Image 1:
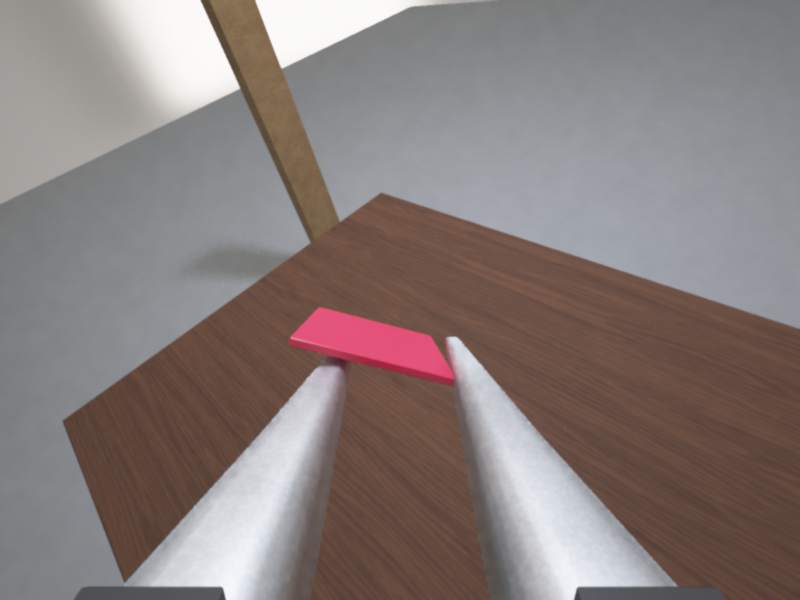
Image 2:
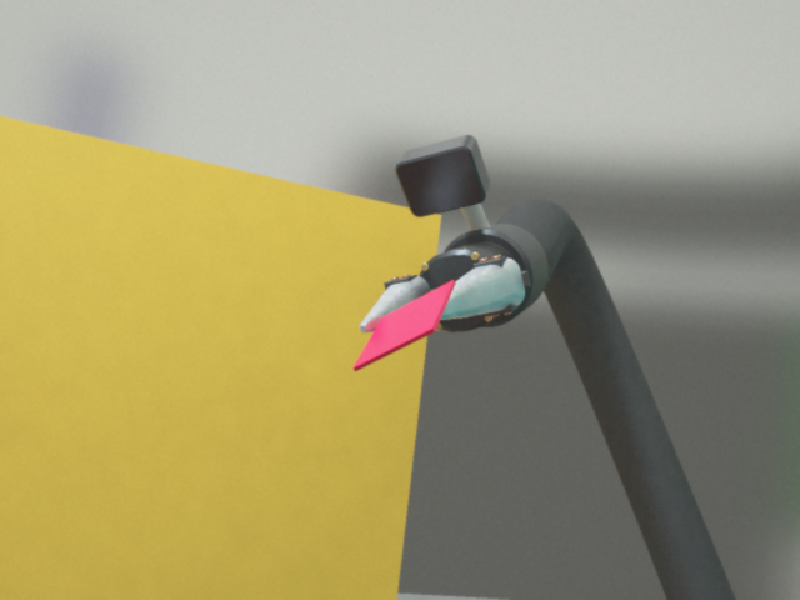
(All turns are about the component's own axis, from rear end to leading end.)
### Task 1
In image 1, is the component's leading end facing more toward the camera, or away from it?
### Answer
away

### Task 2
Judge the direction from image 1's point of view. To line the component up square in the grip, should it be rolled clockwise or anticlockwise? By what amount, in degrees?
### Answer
15° anticlockwise

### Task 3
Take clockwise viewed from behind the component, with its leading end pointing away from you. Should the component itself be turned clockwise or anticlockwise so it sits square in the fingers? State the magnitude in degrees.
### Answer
15° anticlockwise

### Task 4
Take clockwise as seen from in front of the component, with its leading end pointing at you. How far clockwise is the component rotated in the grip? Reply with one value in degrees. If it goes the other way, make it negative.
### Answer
-15

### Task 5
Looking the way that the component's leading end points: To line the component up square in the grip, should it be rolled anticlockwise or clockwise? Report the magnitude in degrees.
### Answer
15° anticlockwise
